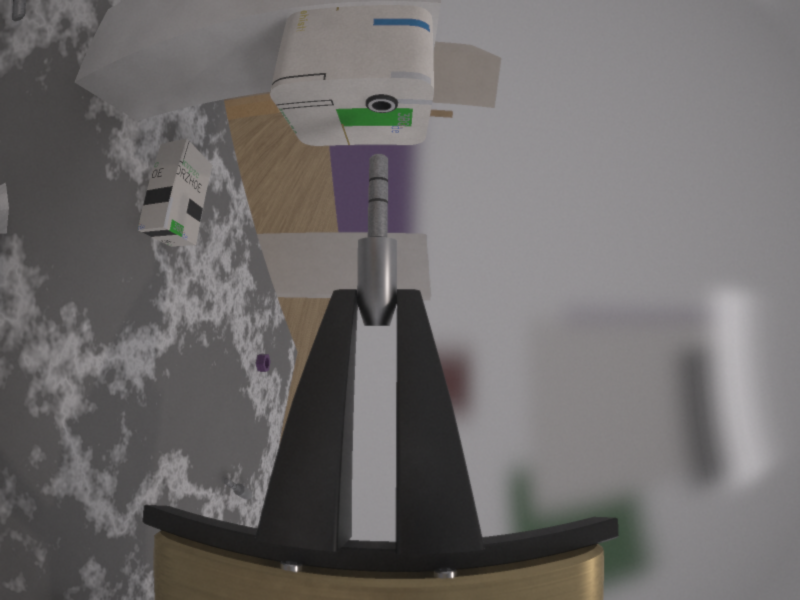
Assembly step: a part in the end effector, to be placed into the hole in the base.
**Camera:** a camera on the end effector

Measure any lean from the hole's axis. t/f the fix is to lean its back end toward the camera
false

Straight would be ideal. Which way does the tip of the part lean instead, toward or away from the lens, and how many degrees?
Away from the lens, 4°

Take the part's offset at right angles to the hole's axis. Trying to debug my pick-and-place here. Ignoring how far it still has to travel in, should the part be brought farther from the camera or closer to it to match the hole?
Closer

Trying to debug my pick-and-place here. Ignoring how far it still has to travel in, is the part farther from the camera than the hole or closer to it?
Farther
